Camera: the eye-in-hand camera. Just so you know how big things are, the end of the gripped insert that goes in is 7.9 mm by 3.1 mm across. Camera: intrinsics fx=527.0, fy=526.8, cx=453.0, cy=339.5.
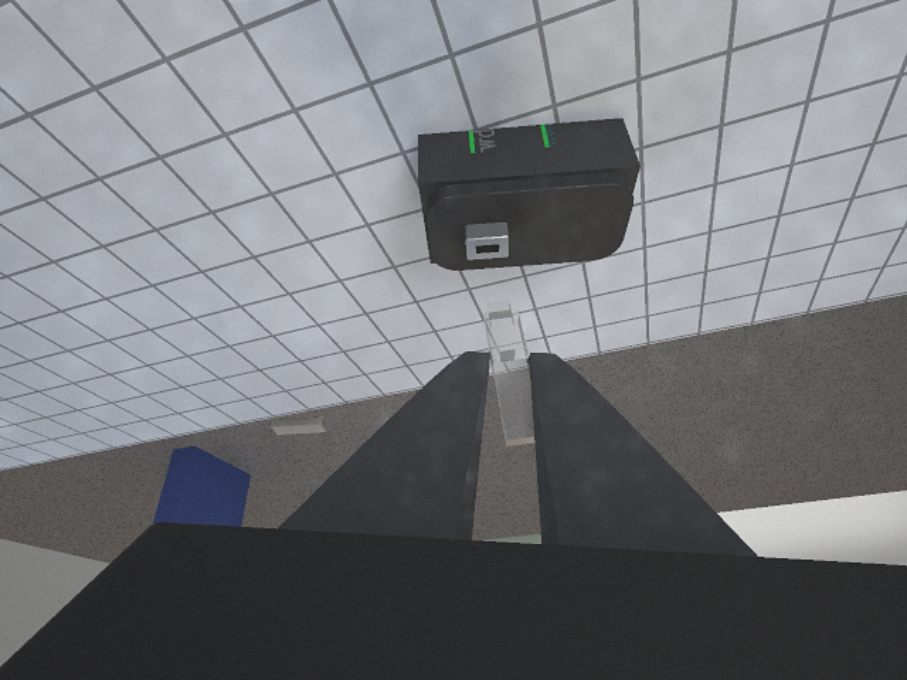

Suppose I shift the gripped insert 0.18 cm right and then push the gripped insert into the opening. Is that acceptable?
Not yet. That move goes the wrong way. Tilt the gripped insert's tail end 4° left, pivoting on its tip. Shift the gripped insert 0.18 cm left. Then push it straight in.
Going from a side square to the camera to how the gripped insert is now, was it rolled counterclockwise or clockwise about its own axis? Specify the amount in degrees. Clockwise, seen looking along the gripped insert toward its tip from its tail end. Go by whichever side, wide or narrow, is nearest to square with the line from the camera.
7° clockwise
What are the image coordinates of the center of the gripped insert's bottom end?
[498, 304]
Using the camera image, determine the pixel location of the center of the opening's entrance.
[487, 248]
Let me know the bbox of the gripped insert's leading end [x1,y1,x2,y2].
[487, 299, 509, 308]
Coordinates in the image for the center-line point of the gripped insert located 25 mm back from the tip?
[509, 362]
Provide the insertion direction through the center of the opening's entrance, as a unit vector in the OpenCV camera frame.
[-0.04, -0.83, 0.56]
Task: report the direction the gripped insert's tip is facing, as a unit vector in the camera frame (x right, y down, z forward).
[-0.11, -0.81, 0.57]
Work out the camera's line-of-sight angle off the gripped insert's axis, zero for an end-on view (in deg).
52
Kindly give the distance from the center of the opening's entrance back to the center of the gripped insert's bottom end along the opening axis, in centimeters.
2.71
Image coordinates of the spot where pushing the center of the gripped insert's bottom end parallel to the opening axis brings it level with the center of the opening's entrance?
[492, 248]
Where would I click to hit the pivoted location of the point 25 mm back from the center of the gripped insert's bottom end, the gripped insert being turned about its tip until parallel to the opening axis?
[504, 363]
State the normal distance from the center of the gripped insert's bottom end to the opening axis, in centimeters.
0.18
